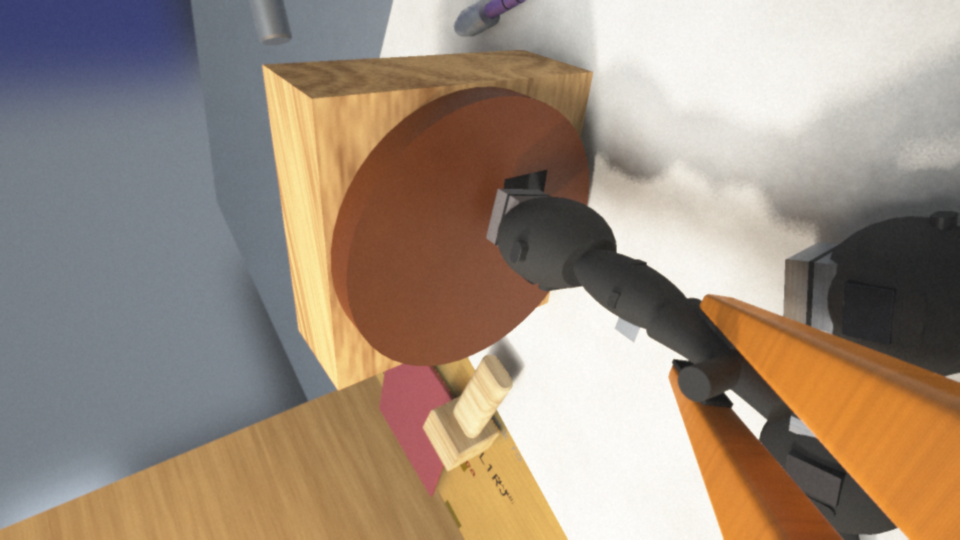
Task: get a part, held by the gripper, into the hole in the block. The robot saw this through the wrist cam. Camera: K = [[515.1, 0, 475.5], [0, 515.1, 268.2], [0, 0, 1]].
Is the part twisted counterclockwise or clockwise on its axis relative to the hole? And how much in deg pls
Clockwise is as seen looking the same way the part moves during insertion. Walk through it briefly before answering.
Across its tip, its midline runs from (505, 235) to (517, 189)
Matched to the hole, that would run from (509, 234) to (513, 189)
So it's rolled about 11° clockwise
Final answer: Clockwise, 11°
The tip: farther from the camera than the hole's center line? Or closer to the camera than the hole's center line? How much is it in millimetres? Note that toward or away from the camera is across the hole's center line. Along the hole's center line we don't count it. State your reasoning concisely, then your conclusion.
Tip at (511, 212), hole at (523, 200)
Gap along the axis ≈ 5.8 mm
Pushed straight in, it lands at (500, 205)
Its miss has a component of 16.1 px closer to the camera
Scale that way ≈ 1.9 px/mm
Offset = 16.1 / 1.9 = 8.5 mm
Final answer: Closer, 8.5 mm
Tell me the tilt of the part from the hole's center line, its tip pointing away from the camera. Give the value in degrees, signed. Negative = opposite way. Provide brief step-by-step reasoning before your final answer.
Tip at (511, 212)
50 mm back along its center line: (622, 283)
If it were straight, that would be at (627, 287)
The difference has a component of 5.8 px closer to the camera
At about 1.7 px/mm, that's 5.8 / 1.7 = 3.4 mm
Its tail end leans asin(3.4 / 50) = 4° that way, so its tip points farther from the camera
Final answer: 4
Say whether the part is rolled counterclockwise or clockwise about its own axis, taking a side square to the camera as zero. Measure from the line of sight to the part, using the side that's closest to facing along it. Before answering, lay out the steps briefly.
Across its tip, its midline runs from (505, 235) to (517, 189)
Square to the camera, that would run from (498, 233) to (524, 191)
So it's rolled about 25° counterclockwise
Final answer: Counterclockwise
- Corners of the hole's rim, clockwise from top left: (504, 179), (547, 169), (539, 218), (498, 230)
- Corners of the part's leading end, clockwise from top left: (497, 189), (535, 189), (523, 234), (486, 235)
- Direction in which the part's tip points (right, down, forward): [-0.55, -0.46, 0.70]
